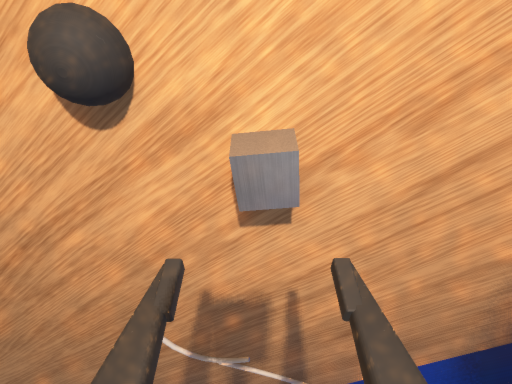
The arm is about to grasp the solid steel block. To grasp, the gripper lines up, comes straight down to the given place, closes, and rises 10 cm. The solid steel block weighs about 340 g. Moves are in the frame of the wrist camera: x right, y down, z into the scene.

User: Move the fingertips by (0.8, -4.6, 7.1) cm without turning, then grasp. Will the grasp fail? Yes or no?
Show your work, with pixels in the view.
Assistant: Open fingertips: (222, 166) and (315, 165)
Their height above the table: 0.8 cm
Way in: clear.
The fingers overlap it by 1.8 cm from their tips.
Width at the pads: 3.9 cm
Once gripped, the pads press on it about 5° from head-on.
Weight: about 340 g
Center of mass: (266, 170), 0.0 cm horizontally from the middle of where it's gripped
The pads can hold that.
Answer: No

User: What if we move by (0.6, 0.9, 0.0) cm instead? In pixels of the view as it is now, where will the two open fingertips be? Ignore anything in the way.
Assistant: (199, 285) and (346, 284)

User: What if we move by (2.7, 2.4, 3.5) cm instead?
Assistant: (251, 292) and (366, 291)

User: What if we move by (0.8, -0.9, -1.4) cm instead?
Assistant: (197, 248) and (365, 247)

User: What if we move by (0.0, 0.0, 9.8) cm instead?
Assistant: (216, 231) and (297, 231)

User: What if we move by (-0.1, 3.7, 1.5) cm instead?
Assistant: (190, 335) and (321, 335)

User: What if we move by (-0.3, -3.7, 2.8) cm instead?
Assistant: (192, 177) and (311, 176)

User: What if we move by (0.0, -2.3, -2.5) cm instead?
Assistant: (165, 211) and (351, 210)
